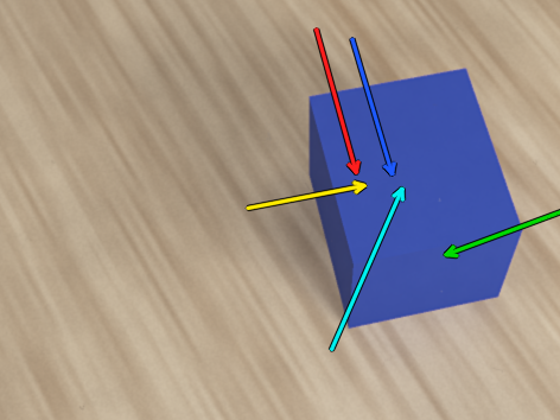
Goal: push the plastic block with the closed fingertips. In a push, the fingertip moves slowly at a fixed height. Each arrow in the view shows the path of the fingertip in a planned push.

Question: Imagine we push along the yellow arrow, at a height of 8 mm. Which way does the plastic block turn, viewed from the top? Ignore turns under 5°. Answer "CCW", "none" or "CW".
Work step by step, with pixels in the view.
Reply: The push goes from [248, 208] to [364, 185].
In the view, it goes mostly right.
The center of mass is at [406, 199]. Projected to the push's height, it's at [403, 221].
The push's line passes above the center of mass.
Pushing right, above the center of mass, turns it clockwise.
Answer: CW
